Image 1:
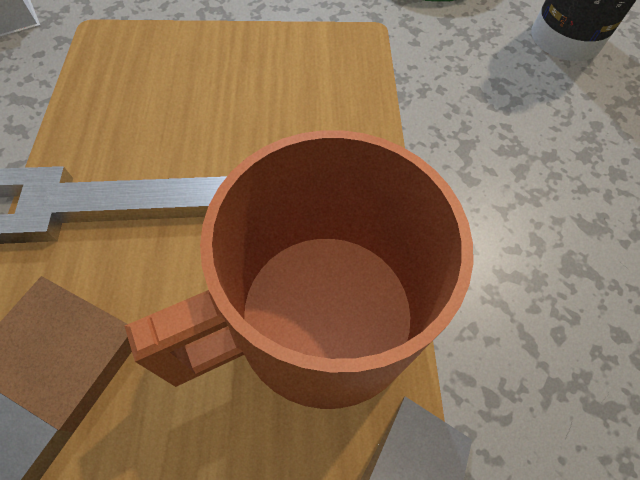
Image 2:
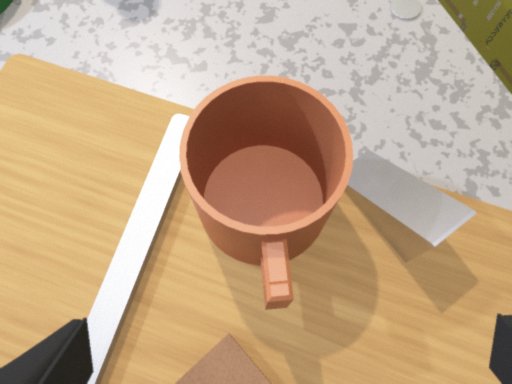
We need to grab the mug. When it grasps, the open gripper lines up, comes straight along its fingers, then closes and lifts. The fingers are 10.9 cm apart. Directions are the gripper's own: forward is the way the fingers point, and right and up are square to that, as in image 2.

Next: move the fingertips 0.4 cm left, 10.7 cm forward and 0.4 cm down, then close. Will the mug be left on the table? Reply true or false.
false

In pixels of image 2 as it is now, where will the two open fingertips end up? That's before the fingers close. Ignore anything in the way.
(159, 225) and (371, 223)

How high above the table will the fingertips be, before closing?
5.0 cm
